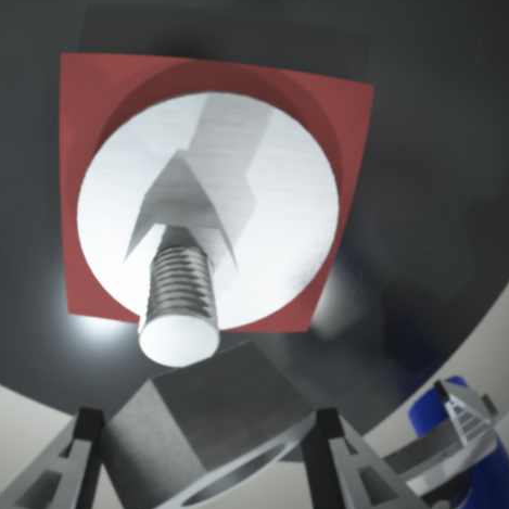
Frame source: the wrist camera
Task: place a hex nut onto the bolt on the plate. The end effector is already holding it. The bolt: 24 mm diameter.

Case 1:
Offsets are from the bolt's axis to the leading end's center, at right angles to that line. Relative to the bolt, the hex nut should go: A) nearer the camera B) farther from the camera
B
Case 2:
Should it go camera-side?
No.
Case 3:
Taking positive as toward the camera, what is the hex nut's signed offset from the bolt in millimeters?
+4 mm
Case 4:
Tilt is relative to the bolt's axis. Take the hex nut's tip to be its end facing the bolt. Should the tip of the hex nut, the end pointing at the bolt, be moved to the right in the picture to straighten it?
Yes
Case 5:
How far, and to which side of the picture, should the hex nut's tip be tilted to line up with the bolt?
29° to the right
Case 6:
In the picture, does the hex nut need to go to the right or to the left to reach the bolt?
It needs to go to the left.
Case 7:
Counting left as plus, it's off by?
-3 mm
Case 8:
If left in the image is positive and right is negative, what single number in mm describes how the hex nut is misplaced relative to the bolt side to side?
-3 mm
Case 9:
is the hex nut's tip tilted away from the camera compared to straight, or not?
no
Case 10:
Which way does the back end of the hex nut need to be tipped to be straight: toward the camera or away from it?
The back end needs to be tipped toward the camera.
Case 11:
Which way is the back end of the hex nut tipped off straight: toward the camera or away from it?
The back end is tipped away from the camera.
